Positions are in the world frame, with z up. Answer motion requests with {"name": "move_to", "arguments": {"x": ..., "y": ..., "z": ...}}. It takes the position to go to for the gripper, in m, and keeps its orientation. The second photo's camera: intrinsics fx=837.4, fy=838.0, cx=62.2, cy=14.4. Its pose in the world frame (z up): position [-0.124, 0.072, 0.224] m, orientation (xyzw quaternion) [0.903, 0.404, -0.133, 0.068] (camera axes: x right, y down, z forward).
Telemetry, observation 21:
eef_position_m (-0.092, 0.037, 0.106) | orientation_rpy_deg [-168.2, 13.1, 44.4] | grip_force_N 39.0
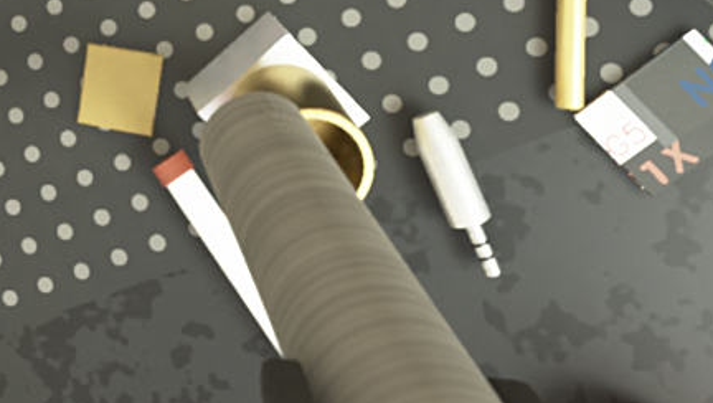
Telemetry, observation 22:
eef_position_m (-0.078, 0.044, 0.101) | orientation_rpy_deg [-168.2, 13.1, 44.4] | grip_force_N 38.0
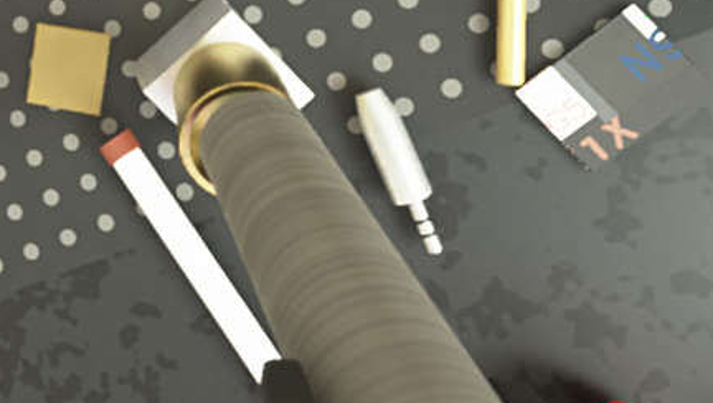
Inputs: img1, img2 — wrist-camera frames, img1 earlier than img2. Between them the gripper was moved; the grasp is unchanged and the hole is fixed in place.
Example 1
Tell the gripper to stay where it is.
{"name": "move_to", "arguments": {"x": -0.078, "y": 0.044, "z": 0.101}}

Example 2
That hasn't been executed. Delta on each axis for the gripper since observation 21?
(0.014, 0.007, -0.005)

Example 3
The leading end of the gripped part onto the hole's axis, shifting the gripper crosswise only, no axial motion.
{"name": "move_to", "arguments": {"x": -0.076, "y": 0.041, "z": 0.100}}

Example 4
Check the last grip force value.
38.0 N
